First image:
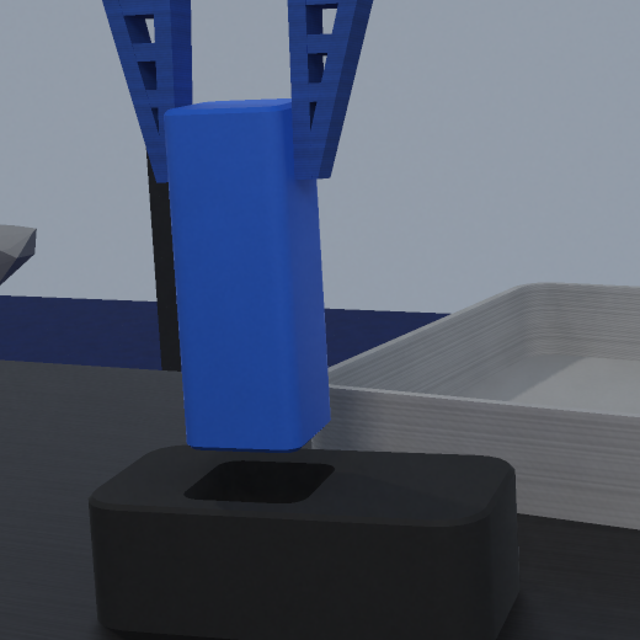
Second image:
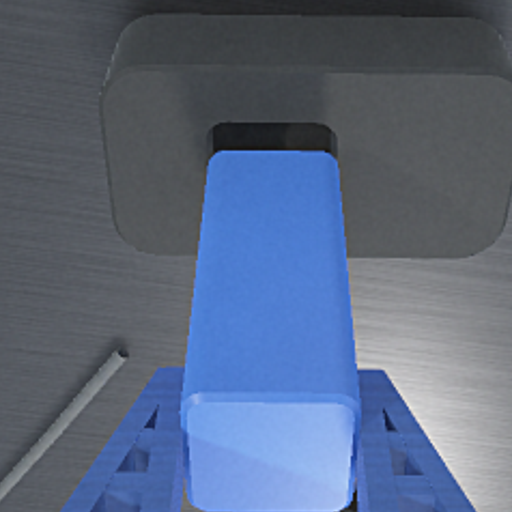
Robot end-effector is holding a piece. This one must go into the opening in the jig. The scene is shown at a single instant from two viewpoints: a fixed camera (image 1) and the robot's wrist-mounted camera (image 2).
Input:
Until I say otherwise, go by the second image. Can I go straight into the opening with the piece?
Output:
Yes. It's lined up and straight, so guide it straight in.
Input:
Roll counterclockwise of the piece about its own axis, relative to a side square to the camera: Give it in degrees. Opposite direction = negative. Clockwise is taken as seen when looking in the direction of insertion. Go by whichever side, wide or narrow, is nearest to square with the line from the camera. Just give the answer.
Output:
0
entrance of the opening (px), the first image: (260, 481)
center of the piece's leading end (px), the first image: (260, 435)
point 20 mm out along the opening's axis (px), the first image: (254, 375)
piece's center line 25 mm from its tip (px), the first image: (251, 302)
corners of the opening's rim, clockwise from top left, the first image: (176, 498), (224, 459), (340, 464), (301, 504)
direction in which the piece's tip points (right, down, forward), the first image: [0.06, 0.99, 0.12]
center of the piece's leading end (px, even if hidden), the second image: (272, 205)
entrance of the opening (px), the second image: (271, 182)
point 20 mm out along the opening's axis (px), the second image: (270, 243)
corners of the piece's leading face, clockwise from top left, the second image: (212, 152), (333, 153), (328, 254), (216, 253)
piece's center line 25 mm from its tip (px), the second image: (271, 290)
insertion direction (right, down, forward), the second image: [0.00, -0.67, 0.74]
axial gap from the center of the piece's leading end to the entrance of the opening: 8.6 mm
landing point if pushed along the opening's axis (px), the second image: (273, 180)
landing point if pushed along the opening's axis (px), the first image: (263, 480)
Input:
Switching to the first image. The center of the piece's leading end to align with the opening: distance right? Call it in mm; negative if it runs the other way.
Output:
-0.5
